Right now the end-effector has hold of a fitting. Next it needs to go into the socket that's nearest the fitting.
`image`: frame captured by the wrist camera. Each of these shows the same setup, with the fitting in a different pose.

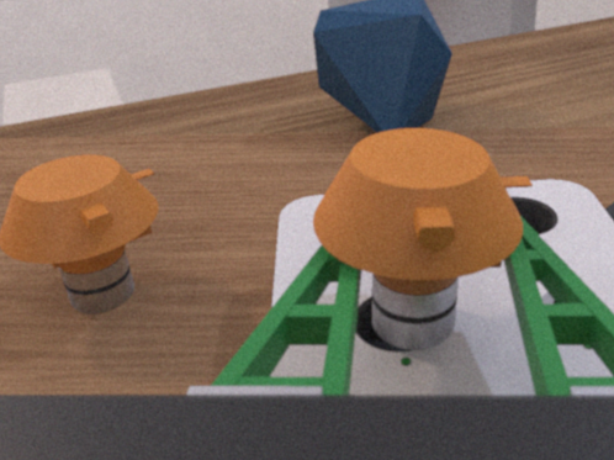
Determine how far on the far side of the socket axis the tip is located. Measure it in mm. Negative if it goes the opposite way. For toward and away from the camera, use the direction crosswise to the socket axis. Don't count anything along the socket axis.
-1.6
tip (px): (413, 322)
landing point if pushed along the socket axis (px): (413, 324)

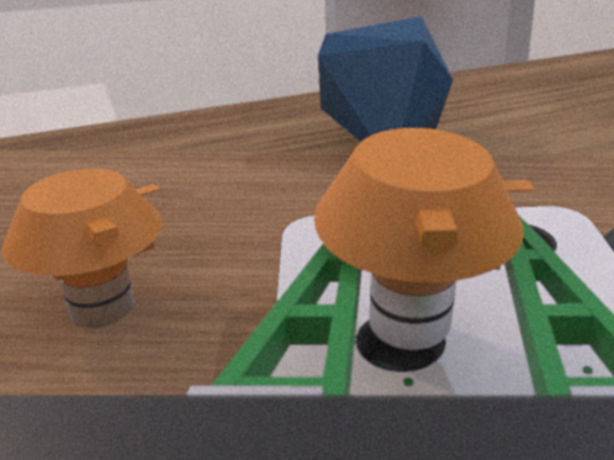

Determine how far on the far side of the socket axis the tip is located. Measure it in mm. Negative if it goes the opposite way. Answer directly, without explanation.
-0.6
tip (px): (410, 321)
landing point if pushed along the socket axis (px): (409, 342)

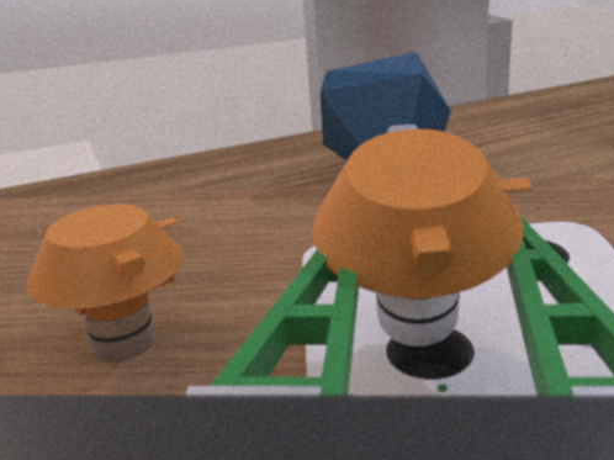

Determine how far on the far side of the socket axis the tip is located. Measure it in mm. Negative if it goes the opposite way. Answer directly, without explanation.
-0.6
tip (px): (418, 315)
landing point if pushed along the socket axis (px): (418, 351)

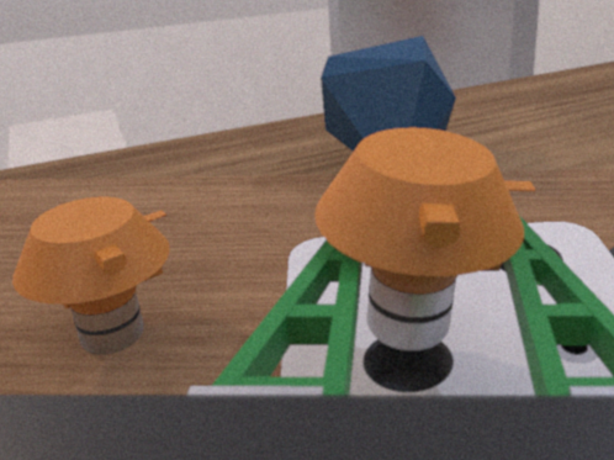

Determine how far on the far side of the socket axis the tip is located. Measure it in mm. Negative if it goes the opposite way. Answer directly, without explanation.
0.0
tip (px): (407, 323)
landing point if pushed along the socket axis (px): (408, 360)

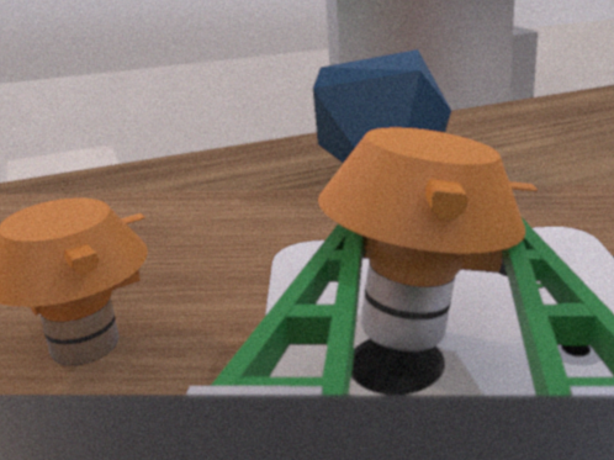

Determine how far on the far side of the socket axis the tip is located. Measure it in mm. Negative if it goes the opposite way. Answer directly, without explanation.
4.9
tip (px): (402, 329)
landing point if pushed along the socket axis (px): (402, 346)

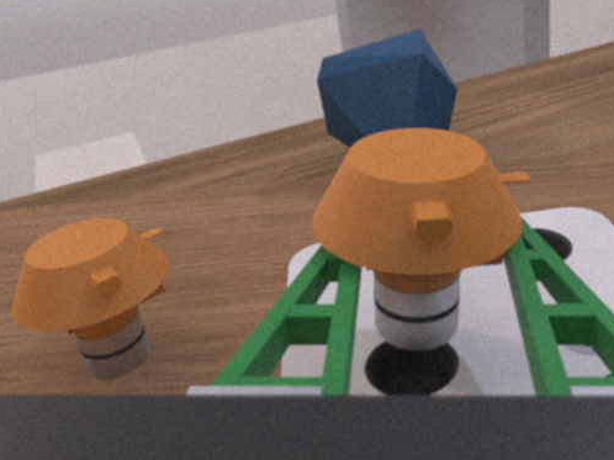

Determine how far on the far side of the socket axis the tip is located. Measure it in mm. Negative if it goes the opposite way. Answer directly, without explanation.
5.0
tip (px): (416, 324)
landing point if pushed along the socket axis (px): (419, 346)

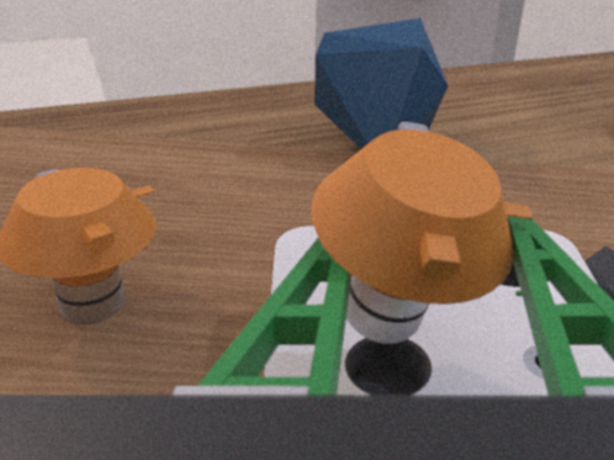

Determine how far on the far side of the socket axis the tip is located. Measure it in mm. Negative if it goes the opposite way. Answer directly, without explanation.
1.4
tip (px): (381, 312)
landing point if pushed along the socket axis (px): (376, 358)

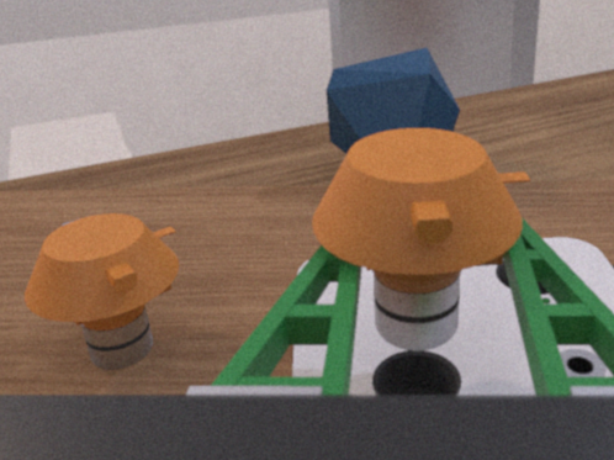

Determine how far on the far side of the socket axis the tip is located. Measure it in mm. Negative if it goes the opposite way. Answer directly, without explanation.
0.0
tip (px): (416, 324)
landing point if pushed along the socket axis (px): (416, 379)
